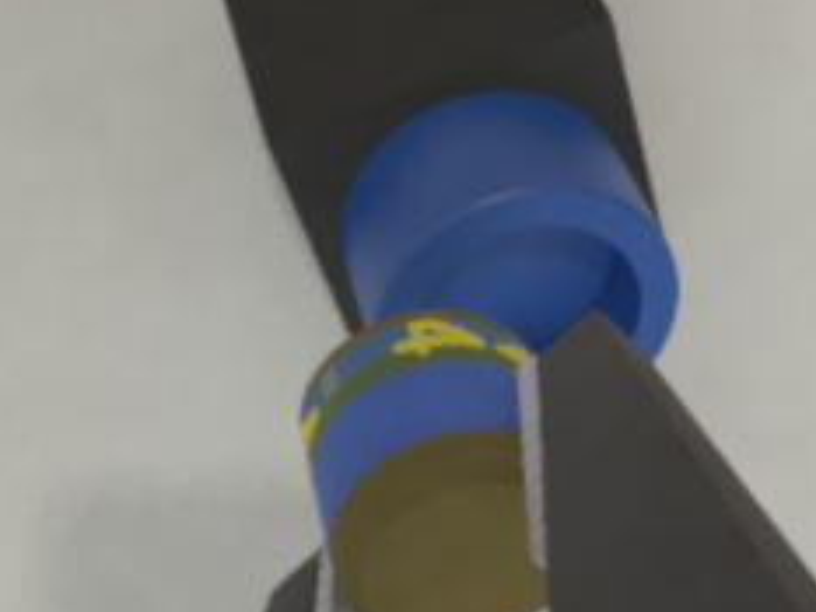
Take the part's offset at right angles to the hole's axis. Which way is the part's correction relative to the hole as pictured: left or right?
Right
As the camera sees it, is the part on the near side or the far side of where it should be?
the near side
